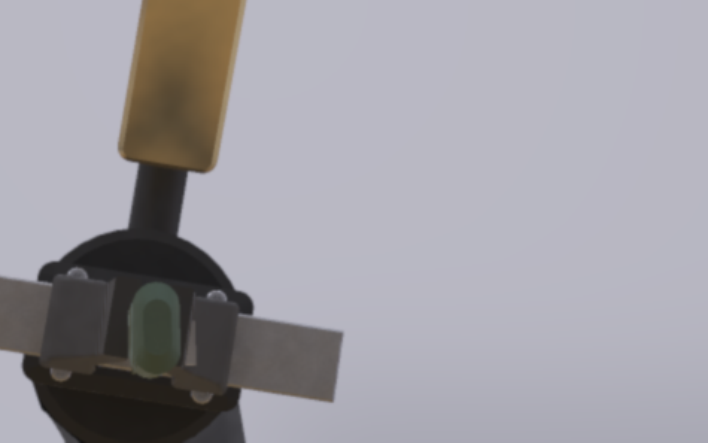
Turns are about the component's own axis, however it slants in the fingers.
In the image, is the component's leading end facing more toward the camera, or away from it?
Toward
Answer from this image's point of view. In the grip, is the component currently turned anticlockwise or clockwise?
Anticlockwise
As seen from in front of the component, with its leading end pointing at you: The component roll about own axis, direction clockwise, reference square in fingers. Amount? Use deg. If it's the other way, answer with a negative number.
-11.0
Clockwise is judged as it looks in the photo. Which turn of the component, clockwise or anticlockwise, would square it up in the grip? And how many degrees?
Clockwise, 11.0°
